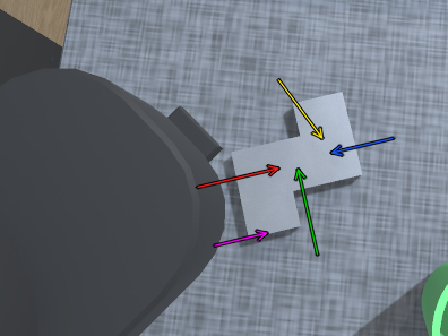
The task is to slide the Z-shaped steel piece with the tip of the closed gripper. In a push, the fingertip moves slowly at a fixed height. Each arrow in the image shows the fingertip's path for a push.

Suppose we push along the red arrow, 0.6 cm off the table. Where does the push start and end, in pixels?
From [197, 187] to [277, 168]

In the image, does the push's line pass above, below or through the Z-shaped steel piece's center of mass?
Through it

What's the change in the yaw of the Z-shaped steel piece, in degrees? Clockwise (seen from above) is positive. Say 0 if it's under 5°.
0
